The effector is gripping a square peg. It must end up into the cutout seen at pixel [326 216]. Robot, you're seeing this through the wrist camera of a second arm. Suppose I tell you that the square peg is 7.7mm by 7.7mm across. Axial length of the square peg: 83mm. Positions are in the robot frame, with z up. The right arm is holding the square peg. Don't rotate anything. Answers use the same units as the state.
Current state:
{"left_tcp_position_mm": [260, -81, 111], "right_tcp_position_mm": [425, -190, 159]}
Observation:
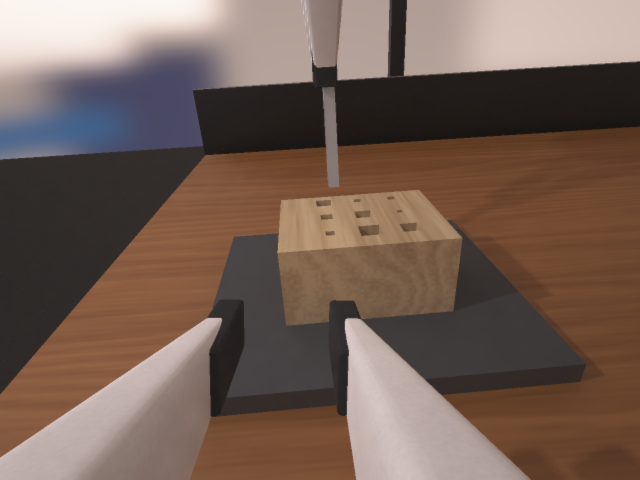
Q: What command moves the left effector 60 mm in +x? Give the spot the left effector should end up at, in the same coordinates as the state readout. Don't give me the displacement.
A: [320, -81, 111]
